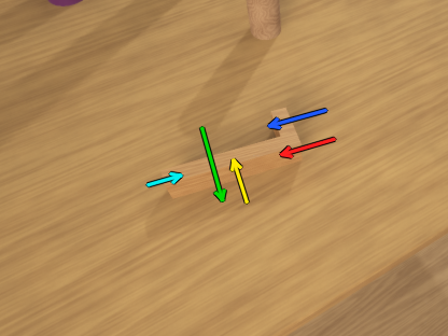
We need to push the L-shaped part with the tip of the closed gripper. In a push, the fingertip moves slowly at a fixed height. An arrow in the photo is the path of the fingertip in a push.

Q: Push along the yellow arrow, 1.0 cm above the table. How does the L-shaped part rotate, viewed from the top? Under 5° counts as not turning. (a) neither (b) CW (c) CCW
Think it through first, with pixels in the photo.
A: The push goes from (246, 202) to (233, 160).
In the photo, it goes mostly up.
The center of mass is at (245, 157).
The push's line passes left of the center of mass.
Pushing up, left of the center of mass, turns it clockwise.
Answer: b
